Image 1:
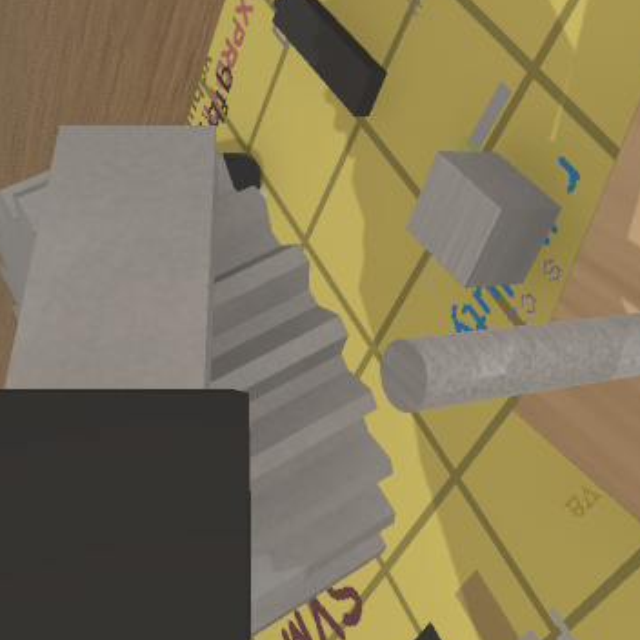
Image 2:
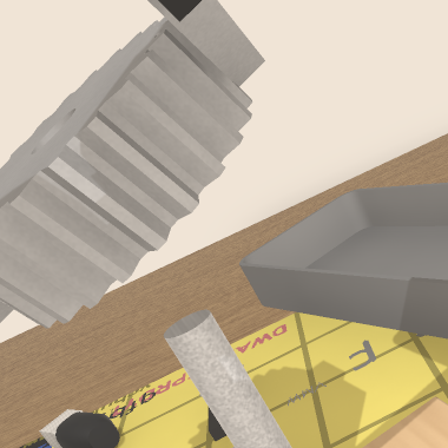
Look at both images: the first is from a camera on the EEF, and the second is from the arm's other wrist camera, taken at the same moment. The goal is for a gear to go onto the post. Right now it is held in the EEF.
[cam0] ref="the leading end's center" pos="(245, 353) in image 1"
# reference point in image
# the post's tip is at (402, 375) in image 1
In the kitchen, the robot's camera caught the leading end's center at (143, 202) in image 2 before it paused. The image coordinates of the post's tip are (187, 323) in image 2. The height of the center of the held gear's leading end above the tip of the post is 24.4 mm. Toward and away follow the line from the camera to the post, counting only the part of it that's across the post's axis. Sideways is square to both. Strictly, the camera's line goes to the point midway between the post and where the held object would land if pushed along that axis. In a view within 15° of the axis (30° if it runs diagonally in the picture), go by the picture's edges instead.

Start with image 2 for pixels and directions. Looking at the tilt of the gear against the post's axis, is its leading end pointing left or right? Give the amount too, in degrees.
21 degrees right
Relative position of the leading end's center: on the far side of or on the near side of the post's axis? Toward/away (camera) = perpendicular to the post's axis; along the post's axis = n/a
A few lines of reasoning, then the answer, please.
Image 2: leading end at (143, 202), post at (187, 323)
Image 1: leading end at (245, 353), post at (402, 375)
Let g be the gap along the axis, d the offset away from image 2's camera, and s the offset to the right in image 2
s ≈ 4.8 mm
In image 2 it looks 24.0 mm out along the axis: 0.96 g + 0.29 d = 24.0
In image 1 it looks -5.2 mm across the axis (down is positive): -0.65 d - 0.76 s = -5.2
Solving: g = 24.3 mm, d = 2.4 mm
So: far side
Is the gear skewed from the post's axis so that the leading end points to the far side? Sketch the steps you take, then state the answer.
If it were straight, the gear would be seen about 83° from end-on
It's seen about 77° from end-on
Its back end leans 83 - 77 = 6° to the near side, so its leading end points to the far side
So: yes
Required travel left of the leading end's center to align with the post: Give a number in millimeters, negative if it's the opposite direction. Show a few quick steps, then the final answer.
Leading end at (143, 202), post at (187, 323)
Gap along the axis ≈ 24.4 mm
Pushed straight on, it lands at (207, 308)
Its miss has a component of 24.9 px right
Scale that way ≈ 5.22 px/mm
Offset = 24.9 / 5.22 = 4.8 mm
So: 4.8
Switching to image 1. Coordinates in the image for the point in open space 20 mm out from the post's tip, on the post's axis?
(276, 392)
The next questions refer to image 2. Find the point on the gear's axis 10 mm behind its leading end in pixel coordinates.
(98, 166)
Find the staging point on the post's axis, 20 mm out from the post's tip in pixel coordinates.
(132, 236)
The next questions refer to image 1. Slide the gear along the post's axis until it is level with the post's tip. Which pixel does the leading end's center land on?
(403, 336)
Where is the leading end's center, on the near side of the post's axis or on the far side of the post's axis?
near side
